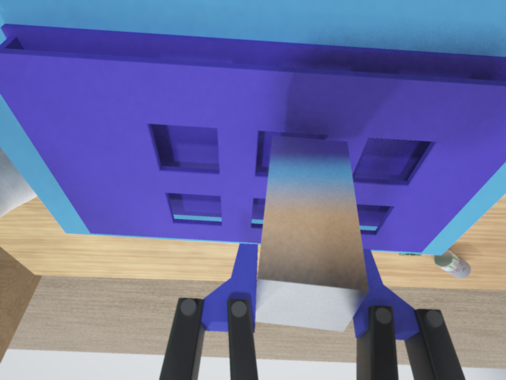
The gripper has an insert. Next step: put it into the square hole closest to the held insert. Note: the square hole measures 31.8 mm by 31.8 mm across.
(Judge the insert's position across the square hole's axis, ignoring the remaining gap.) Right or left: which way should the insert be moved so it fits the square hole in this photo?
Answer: left

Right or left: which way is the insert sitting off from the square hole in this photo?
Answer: right

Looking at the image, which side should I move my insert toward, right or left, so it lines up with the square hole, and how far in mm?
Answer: Left, 7 mm

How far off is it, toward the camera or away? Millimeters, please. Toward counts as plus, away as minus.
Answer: +7 mm

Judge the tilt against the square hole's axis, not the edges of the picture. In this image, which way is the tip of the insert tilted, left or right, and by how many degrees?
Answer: Right, 3 degrees

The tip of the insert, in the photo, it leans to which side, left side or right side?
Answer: right

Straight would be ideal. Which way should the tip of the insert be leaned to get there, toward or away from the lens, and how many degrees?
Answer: Toward the lens, 4°
